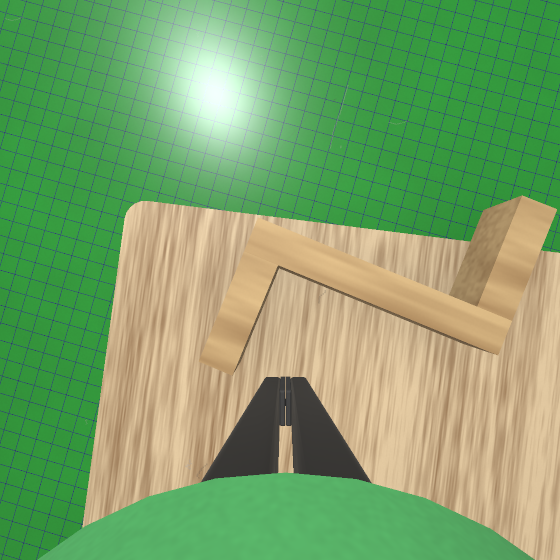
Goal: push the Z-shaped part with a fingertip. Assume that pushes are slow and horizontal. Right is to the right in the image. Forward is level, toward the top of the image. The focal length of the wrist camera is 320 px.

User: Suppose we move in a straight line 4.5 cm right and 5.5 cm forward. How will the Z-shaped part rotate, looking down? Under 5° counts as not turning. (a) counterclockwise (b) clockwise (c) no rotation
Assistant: c

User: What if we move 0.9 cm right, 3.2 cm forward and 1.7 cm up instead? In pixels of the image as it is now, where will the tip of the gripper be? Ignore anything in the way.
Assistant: [307, 320]

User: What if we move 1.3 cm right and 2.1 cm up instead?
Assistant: [319, 410]

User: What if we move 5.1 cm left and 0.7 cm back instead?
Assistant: [169, 406]
